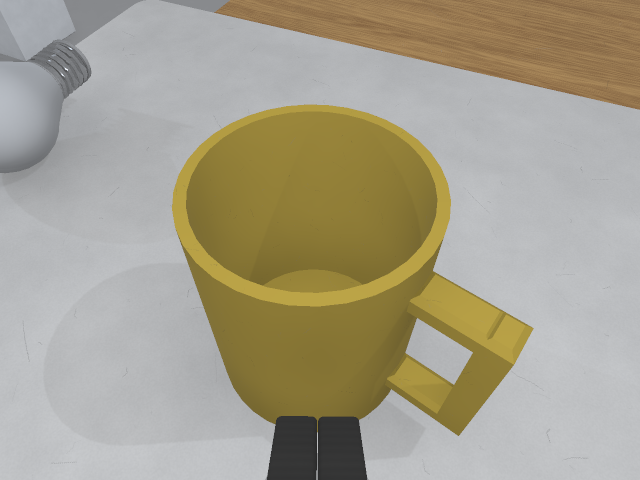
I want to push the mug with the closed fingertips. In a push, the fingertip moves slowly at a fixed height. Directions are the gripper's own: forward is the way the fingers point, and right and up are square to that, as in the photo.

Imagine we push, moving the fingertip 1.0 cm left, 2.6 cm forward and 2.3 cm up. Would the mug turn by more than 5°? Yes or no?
Yes

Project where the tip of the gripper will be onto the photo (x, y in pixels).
(284, 311)

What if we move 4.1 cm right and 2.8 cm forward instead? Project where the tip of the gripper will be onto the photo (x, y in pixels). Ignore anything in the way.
(450, 381)

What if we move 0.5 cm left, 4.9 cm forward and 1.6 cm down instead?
(303, 394)

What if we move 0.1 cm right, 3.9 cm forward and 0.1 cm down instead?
(322, 366)
